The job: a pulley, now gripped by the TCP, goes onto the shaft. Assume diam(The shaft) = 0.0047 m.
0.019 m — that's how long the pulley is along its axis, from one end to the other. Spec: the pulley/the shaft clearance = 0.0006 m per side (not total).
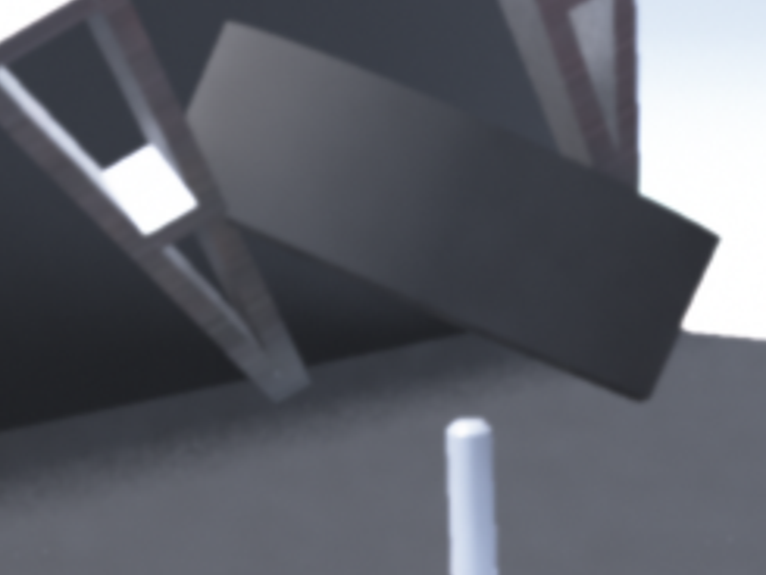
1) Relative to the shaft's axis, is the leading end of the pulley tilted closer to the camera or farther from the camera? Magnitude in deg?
closer, 7°
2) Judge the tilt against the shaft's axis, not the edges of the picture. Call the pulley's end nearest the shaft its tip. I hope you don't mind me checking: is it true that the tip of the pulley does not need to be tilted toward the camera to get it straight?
Yes
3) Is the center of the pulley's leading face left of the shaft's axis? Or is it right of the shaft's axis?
left
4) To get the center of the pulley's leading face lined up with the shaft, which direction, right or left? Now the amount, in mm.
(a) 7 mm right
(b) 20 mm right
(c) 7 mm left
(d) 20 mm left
a
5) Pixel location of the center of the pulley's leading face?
(398, 297)
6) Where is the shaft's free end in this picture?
(468, 422)
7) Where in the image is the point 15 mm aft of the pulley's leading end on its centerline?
(455, 169)
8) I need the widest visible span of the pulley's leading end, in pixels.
536 px
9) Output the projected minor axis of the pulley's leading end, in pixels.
8 px
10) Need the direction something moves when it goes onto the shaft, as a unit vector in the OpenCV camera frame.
[0.07, 0.97, 0.22]
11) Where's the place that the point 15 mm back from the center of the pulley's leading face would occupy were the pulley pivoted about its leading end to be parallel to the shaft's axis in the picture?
(392, 158)
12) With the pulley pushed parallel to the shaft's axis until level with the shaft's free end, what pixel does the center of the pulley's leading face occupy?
(403, 416)
